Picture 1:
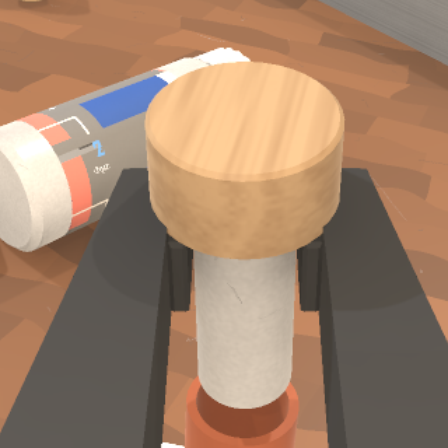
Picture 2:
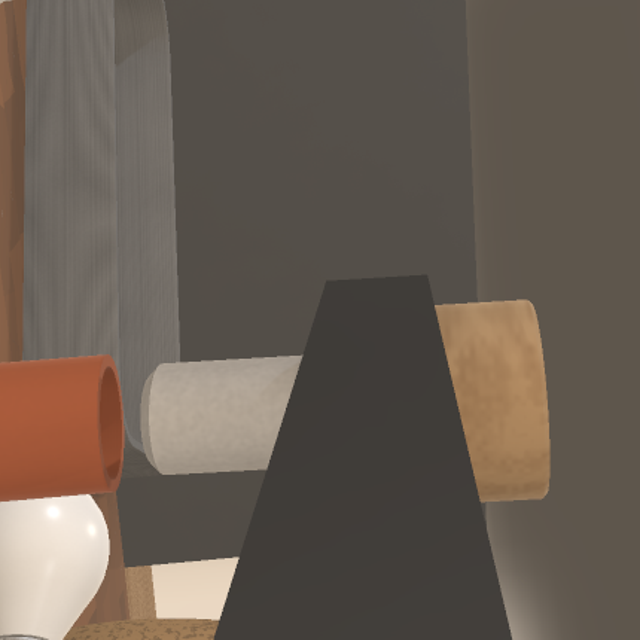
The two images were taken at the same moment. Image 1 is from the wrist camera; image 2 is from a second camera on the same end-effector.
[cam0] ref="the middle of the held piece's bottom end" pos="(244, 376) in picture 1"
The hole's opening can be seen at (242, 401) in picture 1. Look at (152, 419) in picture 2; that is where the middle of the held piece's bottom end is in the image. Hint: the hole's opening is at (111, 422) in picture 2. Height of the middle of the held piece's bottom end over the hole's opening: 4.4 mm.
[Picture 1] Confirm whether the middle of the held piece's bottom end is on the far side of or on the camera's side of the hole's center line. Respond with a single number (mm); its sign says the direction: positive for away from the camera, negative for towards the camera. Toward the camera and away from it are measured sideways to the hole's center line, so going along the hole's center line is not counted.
0.0

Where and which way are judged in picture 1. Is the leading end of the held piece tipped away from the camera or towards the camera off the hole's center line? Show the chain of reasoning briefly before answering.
Leading end at (244, 376)
30 mm back along its center line: (244, 198)
If it were straight, that would be at (260, 182)
The difference has a component of 15.8 px towards the camera
At about 5.03 px/mm, that's 15.8 / 5.03 = 3.1 mm
Its tail end leans asin(3.1 / 30) = 6° that way, so its leading end points away from the camera
Answer: away

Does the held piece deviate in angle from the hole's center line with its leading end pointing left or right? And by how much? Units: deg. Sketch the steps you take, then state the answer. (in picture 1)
Leading end at (244, 376)
30 mm back along its center line: (244, 198)
If it were straight, that would be at (260, 182)
The difference has a component of 13.7 px left
At about 8.81 px/mm, that's 13.7 / 8.81 = 1.6 mm
Its tail end leans asin(1.6 / 30) = 3° that way, so its leading end points right
Answer: right, 3 degrees

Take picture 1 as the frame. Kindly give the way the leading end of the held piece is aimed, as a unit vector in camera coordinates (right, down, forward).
[0.00, 0.83, 0.55]

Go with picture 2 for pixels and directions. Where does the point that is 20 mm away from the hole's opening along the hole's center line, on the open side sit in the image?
(295, 407)

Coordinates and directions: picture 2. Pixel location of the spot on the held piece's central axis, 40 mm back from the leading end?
(520, 398)

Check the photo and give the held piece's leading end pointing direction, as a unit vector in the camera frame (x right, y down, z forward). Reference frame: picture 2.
[-1.00, 0.06, 0.04]

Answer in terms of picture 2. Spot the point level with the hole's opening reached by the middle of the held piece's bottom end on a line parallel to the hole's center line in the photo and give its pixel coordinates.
(111, 422)

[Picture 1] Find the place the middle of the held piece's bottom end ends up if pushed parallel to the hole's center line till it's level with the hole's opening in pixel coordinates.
(242, 401)
